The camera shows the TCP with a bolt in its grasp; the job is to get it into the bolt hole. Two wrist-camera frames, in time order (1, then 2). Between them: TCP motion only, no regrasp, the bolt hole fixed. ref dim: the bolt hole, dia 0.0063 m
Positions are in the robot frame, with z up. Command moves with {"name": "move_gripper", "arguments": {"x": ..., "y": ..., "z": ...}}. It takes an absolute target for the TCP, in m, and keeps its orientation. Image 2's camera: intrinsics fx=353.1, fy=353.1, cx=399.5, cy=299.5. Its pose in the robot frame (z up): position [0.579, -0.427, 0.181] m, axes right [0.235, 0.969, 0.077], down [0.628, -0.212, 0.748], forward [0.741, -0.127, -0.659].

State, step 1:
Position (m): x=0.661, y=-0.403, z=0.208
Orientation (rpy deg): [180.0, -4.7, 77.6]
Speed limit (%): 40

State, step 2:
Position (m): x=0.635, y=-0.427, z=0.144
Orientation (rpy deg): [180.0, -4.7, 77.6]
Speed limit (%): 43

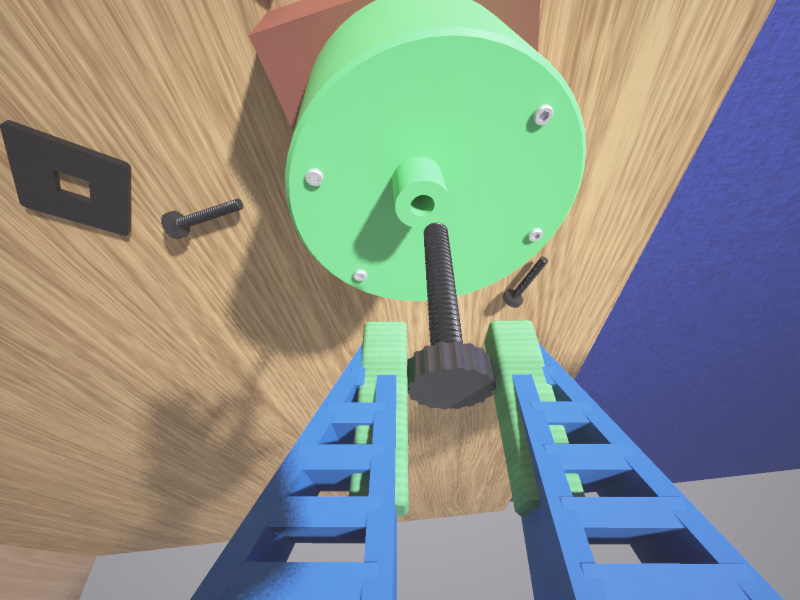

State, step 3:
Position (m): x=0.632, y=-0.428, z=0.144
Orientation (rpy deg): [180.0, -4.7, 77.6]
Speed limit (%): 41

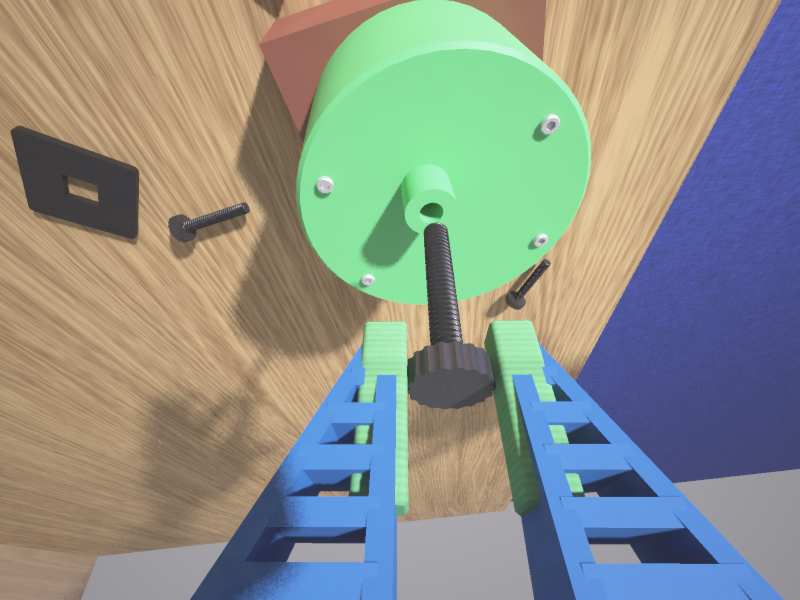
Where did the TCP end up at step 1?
x=0.661, y=-0.403, z=0.208
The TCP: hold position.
{"name": "move_gripper", "arguments": {"x": 0.632, "y": -0.428, "z": 0.144}}
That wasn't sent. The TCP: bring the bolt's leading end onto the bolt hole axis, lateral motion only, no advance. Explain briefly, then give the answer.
Now at x=0.632, y=-0.428, z=0.144
Move by x=0.001, y=0.000, z=0.000
x: 0.632 + 0.001 = 0.633
y: -0.428 + 0.000 = -0.428
z: 0.144 + 0.000 = 0.144
So: {"name": "move_gripper", "arguments": {"x": 0.633, "y": -0.428, "z": 0.144}}
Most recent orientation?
[180.0, -4.7, 77.6]
